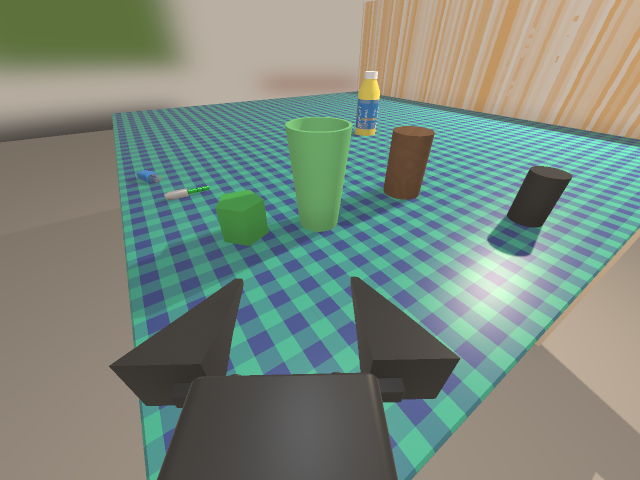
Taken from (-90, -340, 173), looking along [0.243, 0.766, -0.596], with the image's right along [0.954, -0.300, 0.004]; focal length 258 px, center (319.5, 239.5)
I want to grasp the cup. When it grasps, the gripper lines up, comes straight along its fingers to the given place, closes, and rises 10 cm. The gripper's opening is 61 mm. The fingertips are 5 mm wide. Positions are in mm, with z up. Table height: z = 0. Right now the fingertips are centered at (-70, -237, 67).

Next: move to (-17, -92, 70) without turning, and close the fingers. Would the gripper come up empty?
Yes

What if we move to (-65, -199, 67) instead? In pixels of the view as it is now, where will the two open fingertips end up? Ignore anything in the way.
(248, 240) and (337, 239)

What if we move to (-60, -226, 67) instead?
(259, 264) and (359, 263)
